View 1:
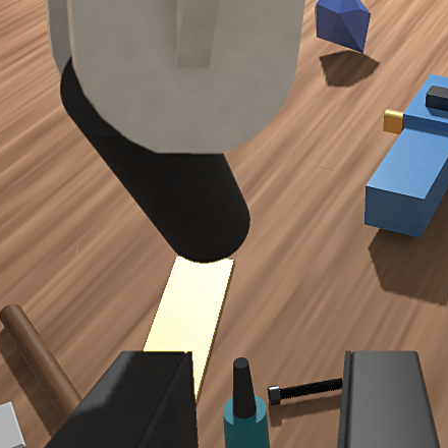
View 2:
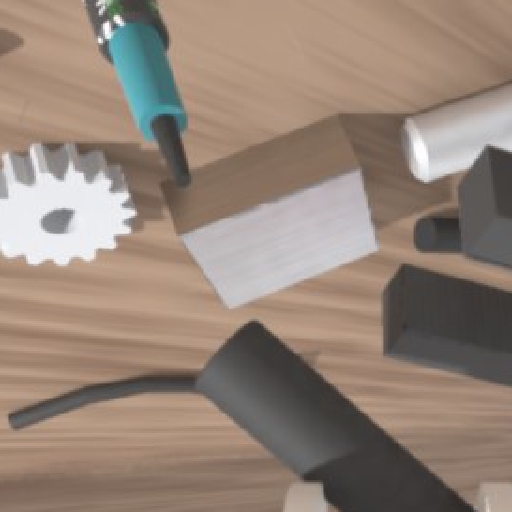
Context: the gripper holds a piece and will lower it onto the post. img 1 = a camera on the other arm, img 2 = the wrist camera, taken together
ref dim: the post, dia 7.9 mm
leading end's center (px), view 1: (207, 223)
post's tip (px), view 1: (240, 362)
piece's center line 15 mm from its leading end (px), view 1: (183, 182)
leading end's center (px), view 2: (225, 352)
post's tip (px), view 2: (183, 181)
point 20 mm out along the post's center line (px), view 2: (224, 298)
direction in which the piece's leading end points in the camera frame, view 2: [-0.75, -0.66, -0.05]
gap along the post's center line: 26.3 mm
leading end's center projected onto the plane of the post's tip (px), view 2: (171, 197)
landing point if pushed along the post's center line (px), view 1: (220, 357)

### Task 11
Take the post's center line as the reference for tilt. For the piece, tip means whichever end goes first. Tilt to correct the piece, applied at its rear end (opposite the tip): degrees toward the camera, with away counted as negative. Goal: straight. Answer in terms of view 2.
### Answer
18°

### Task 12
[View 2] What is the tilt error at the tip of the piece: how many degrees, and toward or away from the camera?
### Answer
18° toward the camera

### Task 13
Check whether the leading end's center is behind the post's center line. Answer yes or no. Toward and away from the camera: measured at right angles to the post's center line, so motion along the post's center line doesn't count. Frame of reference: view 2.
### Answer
yes

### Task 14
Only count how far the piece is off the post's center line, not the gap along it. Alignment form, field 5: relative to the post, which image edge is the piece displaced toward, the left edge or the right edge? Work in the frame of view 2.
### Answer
Left edge

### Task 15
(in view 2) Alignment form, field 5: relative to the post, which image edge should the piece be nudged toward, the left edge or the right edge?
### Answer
Right edge

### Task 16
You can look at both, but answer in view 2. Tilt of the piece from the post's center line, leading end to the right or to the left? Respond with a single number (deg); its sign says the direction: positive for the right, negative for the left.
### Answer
-30

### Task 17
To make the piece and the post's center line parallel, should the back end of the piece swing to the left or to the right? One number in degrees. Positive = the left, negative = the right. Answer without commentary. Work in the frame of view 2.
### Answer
30
